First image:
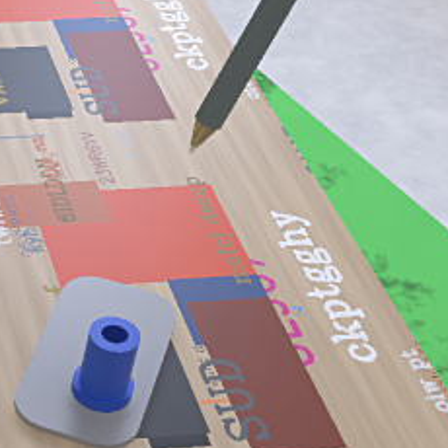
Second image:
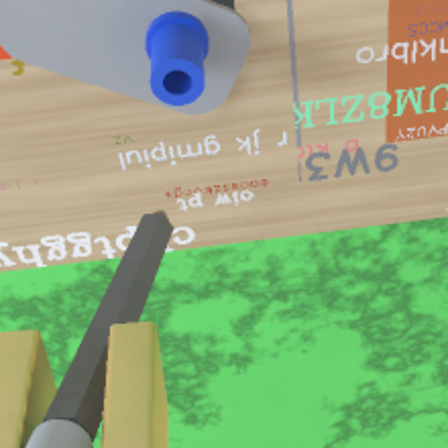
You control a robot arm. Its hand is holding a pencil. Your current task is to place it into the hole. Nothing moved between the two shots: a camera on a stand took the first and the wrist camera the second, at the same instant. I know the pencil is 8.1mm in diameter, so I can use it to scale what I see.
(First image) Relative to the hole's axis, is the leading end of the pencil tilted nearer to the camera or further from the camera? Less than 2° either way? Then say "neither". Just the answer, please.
nearer
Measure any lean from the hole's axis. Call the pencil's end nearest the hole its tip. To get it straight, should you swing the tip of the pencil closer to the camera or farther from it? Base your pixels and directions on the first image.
farther
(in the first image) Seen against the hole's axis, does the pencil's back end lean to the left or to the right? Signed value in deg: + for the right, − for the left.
14.9
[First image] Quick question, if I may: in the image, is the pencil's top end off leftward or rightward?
It is off 14.9° rightward.
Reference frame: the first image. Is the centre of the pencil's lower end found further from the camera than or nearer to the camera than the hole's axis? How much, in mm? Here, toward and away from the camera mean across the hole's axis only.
further, 6 mm
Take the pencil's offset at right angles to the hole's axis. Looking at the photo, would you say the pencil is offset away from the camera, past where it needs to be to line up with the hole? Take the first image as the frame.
Yes
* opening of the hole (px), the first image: (114, 334)
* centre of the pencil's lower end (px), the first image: (189, 152)
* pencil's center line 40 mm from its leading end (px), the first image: (263, 27)
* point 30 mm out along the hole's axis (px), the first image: (131, 264)
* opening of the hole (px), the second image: (177, 82)
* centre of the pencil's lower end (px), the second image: (163, 210)
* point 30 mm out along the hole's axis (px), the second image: (178, 141)
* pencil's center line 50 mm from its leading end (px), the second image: (112, 328)
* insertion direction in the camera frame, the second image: [-0.07, -0.63, 0.77]
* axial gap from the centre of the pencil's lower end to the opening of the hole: 70 mm
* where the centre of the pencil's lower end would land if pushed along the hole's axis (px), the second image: (165, 54)
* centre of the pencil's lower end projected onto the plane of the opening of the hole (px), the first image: (143, 327)
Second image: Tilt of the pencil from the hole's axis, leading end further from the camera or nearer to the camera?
further
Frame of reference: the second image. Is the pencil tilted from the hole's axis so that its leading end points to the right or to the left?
right
